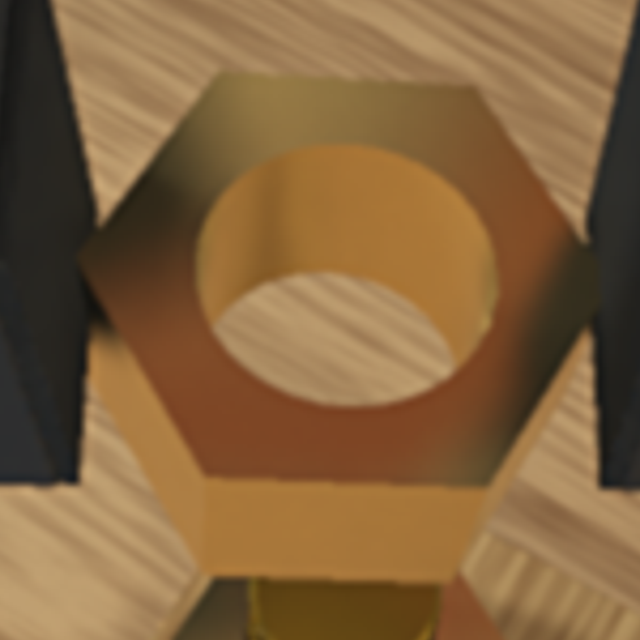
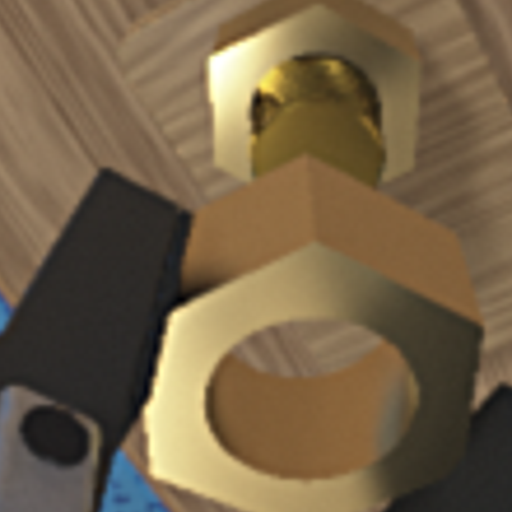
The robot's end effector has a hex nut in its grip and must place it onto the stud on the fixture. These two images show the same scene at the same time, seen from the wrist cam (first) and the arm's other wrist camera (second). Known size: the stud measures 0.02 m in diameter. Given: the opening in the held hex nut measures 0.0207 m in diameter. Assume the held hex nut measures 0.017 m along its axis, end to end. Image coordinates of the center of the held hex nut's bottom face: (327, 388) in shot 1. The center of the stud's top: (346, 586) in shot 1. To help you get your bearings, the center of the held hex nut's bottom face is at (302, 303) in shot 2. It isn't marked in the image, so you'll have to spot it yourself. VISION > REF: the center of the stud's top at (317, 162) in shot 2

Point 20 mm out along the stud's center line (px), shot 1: (355, 503)
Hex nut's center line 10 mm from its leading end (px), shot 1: (338, 323)
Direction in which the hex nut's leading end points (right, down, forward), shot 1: [-0.09, 0.36, 0.93]
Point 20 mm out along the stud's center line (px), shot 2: (320, 231)
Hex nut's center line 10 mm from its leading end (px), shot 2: (307, 360)
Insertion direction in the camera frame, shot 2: [0.02, -0.66, 0.75]
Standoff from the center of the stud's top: 0.0400 m
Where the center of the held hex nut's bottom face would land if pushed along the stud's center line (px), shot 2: (301, 148)
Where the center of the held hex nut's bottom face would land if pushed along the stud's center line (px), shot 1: (315, 579)

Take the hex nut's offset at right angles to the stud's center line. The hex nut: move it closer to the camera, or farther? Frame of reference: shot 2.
Farther

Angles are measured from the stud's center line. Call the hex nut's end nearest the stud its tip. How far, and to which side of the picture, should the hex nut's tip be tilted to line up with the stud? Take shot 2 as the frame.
2° to the right

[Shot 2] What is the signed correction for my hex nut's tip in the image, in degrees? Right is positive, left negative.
2°
